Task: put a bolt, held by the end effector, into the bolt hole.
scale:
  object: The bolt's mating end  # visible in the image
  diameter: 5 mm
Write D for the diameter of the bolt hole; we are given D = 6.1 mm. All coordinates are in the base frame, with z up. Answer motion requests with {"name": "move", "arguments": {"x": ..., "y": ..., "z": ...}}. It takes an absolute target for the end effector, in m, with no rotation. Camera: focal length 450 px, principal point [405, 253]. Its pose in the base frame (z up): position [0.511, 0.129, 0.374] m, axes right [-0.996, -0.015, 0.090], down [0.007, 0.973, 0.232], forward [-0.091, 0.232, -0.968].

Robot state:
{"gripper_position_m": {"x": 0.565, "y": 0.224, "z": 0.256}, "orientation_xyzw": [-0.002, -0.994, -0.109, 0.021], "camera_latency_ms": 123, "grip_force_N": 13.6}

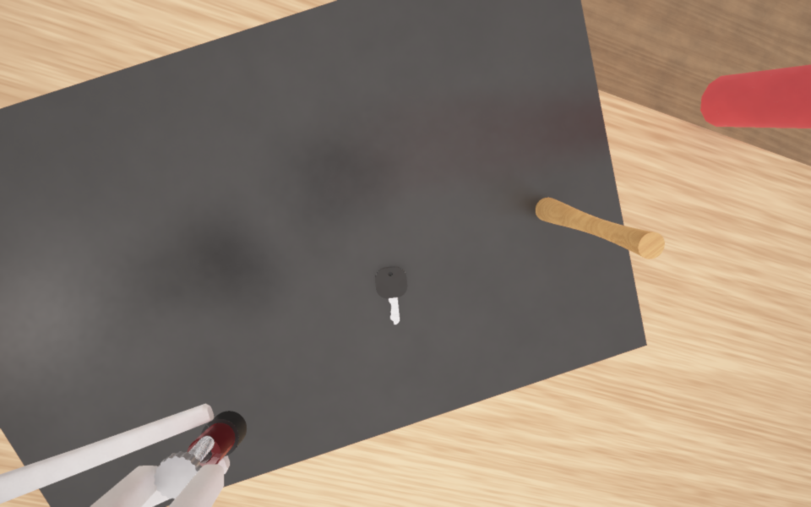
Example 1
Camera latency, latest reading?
123 ms
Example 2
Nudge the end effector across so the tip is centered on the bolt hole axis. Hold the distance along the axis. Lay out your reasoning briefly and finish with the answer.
Now at {"x": 0.565, "y": 0.224, "z": 0.256}
Move by {"x": 0.005, "y": 0.008, "z": 0.002}
x: 0.565 + 0.005 = 0.570
y: 0.224 + 0.008 = 0.232
z: 0.256 + 0.002 = 0.258
Answer: {"name": "move", "arguments": {"x": 0.570, "y": 0.232, "z": 0.258}}
